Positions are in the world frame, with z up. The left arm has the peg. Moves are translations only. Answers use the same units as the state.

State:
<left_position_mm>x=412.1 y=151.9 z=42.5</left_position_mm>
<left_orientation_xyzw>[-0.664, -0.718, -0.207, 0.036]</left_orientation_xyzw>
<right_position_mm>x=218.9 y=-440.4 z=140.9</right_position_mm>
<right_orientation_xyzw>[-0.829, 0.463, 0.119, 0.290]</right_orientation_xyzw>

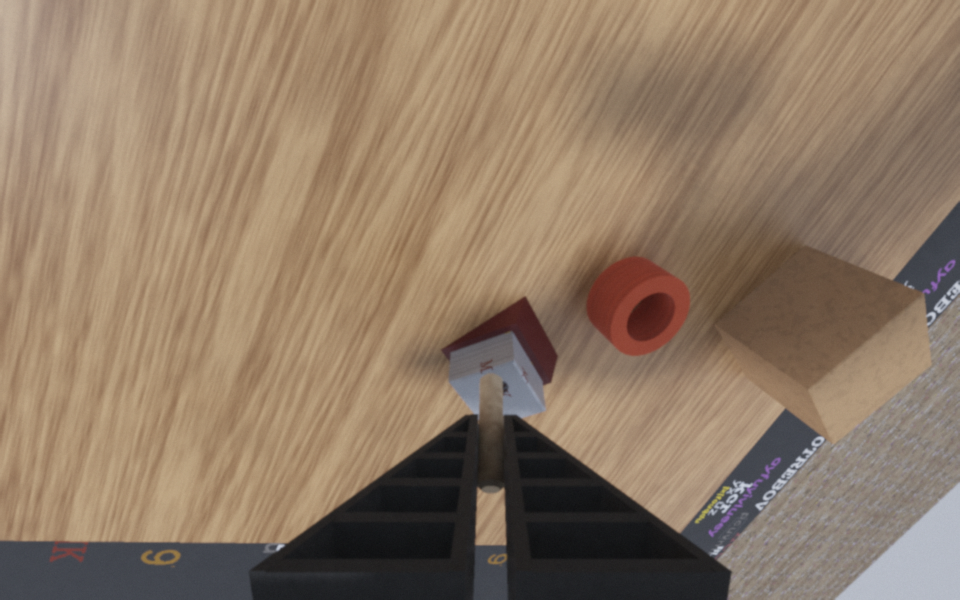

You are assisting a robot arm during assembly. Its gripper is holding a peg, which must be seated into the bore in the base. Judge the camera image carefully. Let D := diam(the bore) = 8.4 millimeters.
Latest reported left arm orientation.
[-0.664, -0.718, -0.207, 0.036]
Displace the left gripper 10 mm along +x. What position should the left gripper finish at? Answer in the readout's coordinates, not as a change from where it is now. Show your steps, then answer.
Now at x=412.1 y=151.9 z=42.5
Move by x=10.0 y=0.0 z=0.0
x: 412.1 + 10.0 = 422.1
y: 151.9 + 0.0 = 151.9
z: 42.5 + 0.0 = 42.5
=> x=422.1 y=151.9 z=42.5
